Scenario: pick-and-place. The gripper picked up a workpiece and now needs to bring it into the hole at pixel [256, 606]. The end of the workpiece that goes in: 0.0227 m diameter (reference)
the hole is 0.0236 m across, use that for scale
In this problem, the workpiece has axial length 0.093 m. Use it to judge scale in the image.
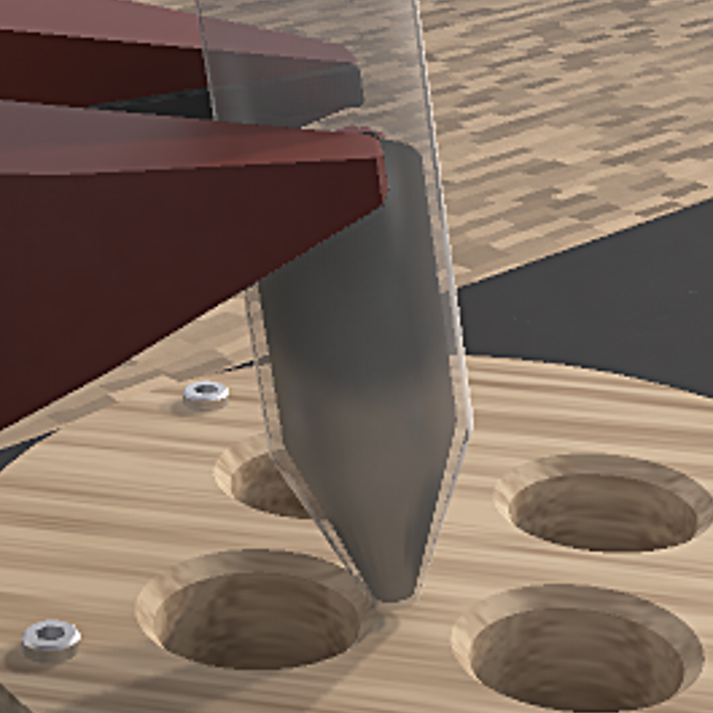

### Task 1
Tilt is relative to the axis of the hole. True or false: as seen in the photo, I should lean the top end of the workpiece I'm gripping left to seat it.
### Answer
False
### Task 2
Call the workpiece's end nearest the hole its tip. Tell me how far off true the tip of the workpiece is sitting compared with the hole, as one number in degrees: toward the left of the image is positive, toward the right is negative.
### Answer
-8.8°
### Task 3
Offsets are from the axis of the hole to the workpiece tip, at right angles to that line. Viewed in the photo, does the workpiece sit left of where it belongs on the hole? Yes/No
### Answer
No
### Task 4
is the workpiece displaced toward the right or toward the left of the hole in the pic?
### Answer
toward the right
